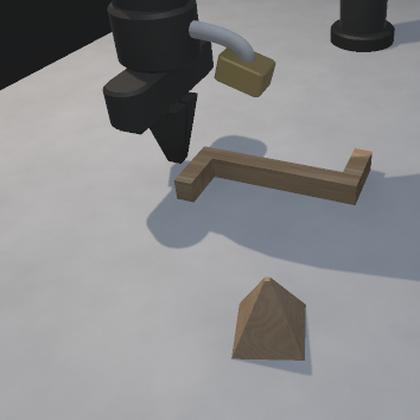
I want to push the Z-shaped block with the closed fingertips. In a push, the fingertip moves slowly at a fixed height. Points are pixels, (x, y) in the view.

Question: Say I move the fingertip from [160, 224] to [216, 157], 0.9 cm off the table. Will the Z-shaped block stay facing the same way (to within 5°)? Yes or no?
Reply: No
